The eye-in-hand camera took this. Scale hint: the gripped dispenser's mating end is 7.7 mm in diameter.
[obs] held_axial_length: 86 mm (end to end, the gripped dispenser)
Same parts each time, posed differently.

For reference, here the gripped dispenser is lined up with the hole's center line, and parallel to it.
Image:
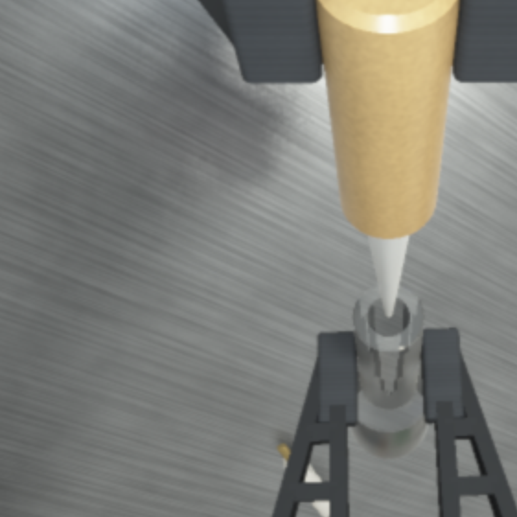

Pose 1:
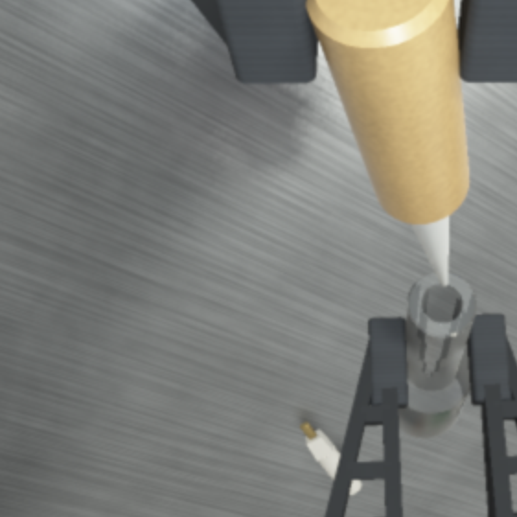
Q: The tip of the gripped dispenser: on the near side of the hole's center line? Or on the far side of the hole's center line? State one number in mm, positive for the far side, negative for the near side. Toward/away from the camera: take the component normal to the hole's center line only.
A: 2.1
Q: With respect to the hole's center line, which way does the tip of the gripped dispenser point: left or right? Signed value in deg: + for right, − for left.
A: 7
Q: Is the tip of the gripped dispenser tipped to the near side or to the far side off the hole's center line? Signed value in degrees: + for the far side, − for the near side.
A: 5
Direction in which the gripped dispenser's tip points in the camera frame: [0.13, 0.40, 0.91]

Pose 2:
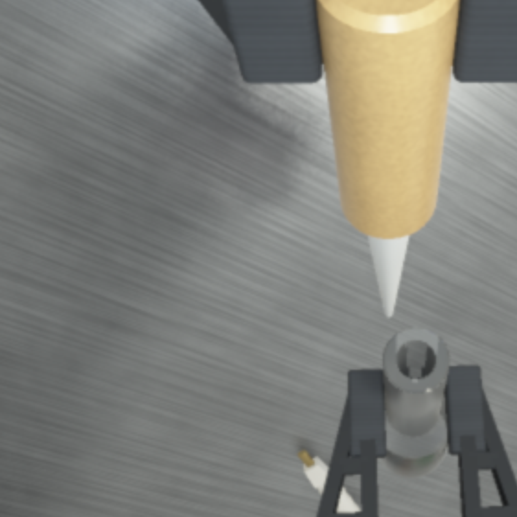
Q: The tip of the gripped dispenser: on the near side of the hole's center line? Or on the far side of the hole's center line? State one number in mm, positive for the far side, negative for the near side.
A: 4.5
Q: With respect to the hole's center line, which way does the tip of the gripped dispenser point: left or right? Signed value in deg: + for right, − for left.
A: -1
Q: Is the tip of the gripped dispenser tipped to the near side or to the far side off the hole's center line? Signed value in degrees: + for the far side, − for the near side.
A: -1
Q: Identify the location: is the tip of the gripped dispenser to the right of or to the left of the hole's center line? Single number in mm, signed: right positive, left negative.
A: -5.5
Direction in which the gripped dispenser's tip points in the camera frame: [0.00, 0.48, 0.88]

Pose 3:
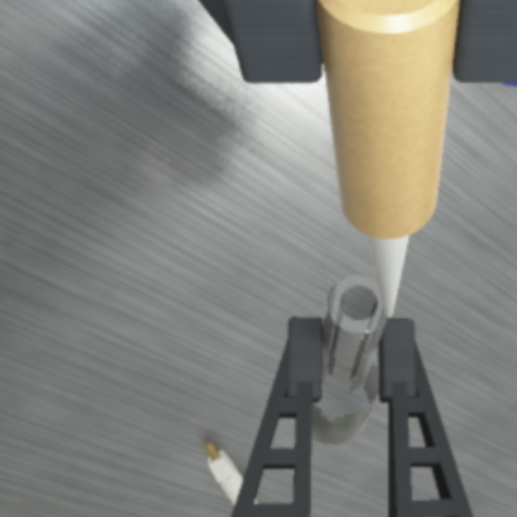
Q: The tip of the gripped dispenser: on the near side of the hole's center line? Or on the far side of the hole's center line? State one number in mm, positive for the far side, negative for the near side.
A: -8.8
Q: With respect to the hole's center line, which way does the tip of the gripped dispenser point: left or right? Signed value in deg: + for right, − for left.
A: 7
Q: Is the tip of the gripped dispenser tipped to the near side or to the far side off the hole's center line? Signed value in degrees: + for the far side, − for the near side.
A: 4
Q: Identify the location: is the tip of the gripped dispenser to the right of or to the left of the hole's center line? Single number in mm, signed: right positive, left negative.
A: 6.5
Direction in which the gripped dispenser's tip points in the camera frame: [0.00, 0.48, 0.88]

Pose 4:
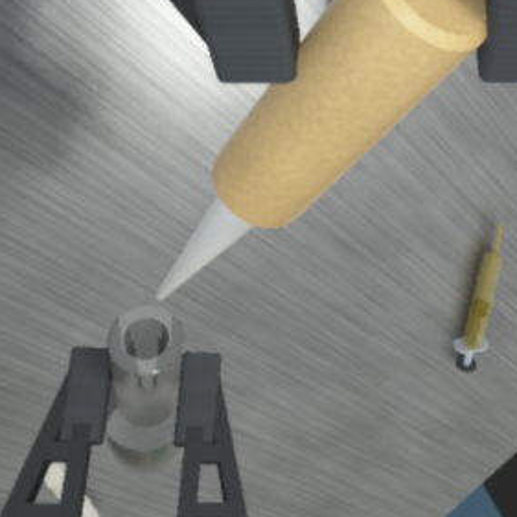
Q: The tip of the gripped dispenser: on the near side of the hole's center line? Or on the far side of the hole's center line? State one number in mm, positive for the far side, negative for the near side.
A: 2.9
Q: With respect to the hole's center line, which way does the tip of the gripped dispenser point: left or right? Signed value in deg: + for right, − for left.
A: -16
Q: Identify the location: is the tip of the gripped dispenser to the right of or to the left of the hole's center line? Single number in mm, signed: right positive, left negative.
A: 2.4
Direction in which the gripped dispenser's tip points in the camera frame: [-0.53, 0.42, 0.74]

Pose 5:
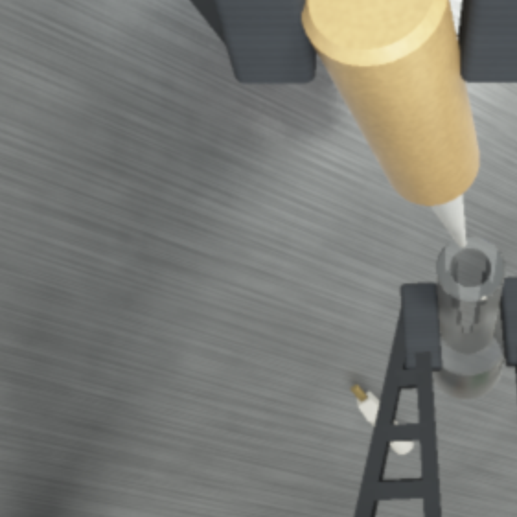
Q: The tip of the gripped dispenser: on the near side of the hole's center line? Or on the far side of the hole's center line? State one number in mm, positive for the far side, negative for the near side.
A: 3.3
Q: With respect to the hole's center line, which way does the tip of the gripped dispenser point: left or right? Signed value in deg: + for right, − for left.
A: 6
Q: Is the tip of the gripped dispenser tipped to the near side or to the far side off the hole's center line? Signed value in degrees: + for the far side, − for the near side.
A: 7
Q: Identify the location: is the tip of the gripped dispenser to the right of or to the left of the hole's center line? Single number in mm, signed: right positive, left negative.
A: -1.9
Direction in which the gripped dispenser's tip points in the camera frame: [0.18, 0.30, 0.94]

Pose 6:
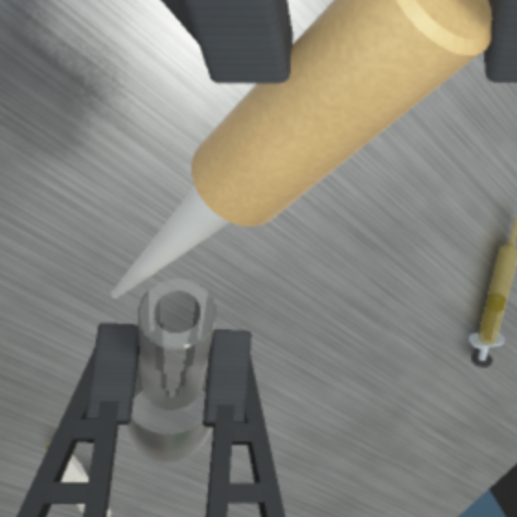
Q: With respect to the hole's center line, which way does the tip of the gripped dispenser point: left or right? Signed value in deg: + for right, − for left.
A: -22
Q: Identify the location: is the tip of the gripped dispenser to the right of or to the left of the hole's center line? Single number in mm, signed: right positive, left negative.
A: -10.4
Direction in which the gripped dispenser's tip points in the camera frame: [-0.61, 0.41, 0.68]

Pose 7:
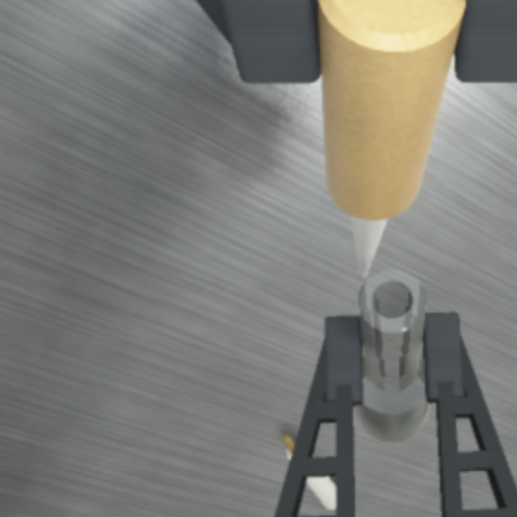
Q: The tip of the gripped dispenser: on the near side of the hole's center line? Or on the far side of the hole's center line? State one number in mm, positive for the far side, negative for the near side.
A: 2.5
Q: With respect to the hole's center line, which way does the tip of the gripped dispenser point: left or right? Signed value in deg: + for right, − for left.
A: -3
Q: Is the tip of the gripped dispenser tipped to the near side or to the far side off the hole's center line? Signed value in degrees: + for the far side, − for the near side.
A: 6
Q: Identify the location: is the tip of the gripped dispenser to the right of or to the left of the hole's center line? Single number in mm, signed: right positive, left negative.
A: -5.6
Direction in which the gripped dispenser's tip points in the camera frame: [-0.07, 0.38, 0.92]
